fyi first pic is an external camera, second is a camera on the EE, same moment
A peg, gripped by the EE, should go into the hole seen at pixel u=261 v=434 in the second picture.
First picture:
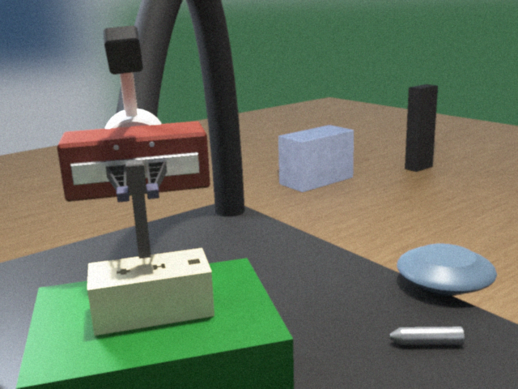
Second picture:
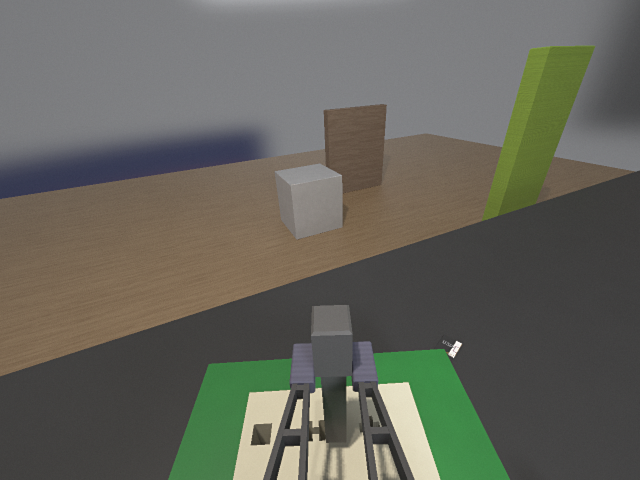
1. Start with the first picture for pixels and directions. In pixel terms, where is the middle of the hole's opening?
[193, 261]

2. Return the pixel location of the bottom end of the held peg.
[144, 255]

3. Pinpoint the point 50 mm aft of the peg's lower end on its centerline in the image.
[139, 202]

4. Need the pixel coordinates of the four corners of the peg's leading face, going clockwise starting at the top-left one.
[138, 254], [150, 252], [151, 257], [138, 258]

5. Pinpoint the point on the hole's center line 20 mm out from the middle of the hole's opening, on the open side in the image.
[192, 241]

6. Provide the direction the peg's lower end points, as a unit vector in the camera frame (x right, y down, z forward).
[0.04, 0.95, 0.32]

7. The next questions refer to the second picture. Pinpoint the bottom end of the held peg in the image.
[335, 431]

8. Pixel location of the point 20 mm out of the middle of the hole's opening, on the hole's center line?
[255, 415]

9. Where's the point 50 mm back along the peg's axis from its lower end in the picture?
[333, 374]

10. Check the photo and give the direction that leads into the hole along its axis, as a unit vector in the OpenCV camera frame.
[0.05, 0.86, 0.51]

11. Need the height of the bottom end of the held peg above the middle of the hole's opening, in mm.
9.8 mm

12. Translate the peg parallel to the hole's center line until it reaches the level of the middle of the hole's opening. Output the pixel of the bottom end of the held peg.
[336, 440]

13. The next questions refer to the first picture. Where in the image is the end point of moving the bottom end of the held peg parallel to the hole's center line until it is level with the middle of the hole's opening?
[146, 265]

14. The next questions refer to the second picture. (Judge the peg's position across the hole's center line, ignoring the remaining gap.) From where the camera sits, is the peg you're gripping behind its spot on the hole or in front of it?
In front

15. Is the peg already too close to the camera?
Yes

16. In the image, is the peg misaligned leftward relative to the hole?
No

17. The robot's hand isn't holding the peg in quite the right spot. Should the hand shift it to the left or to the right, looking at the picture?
It should shift it to the left.

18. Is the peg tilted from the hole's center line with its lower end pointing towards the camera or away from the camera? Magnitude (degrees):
0°

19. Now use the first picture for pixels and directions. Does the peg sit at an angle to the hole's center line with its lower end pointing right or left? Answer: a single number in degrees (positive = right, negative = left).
0
